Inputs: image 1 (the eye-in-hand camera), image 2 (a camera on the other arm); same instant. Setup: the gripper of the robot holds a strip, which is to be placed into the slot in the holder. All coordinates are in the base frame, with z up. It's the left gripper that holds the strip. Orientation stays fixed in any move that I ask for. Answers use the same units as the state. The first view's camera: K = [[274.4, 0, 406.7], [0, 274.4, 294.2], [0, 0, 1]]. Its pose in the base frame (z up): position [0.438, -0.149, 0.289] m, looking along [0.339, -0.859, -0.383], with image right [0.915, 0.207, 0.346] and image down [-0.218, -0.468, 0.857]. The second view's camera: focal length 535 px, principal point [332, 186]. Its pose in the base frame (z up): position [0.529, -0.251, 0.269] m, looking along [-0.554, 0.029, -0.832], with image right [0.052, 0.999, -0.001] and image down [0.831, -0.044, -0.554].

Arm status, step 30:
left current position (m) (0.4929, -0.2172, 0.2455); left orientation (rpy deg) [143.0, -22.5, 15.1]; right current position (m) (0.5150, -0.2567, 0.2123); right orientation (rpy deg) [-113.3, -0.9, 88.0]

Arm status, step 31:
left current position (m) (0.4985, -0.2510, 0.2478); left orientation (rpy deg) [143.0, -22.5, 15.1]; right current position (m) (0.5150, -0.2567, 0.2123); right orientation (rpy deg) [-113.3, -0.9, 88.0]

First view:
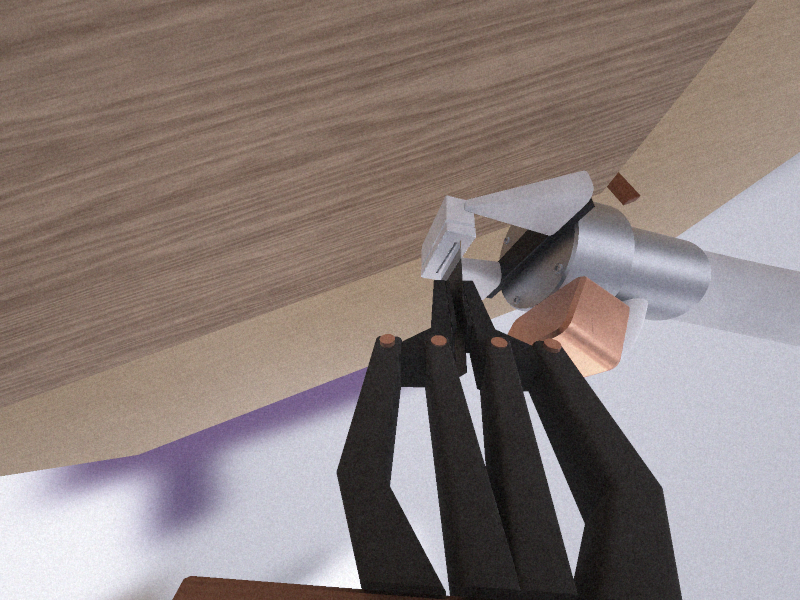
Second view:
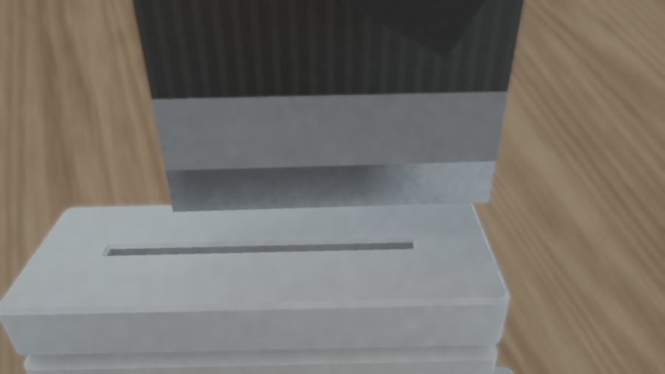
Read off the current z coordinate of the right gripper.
0.2123 m
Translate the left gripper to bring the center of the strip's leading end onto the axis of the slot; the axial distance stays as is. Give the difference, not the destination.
(0.0000, -0.0065, 0.0000)
